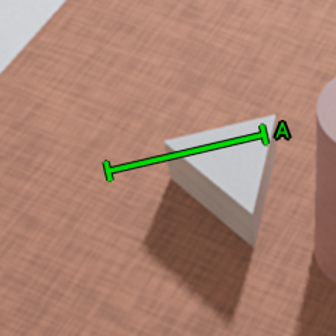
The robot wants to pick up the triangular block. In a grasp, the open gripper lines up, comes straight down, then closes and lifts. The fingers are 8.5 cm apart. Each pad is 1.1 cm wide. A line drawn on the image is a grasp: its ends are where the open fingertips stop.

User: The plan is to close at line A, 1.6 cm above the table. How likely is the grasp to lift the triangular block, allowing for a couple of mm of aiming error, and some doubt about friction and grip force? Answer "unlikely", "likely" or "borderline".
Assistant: unlikely
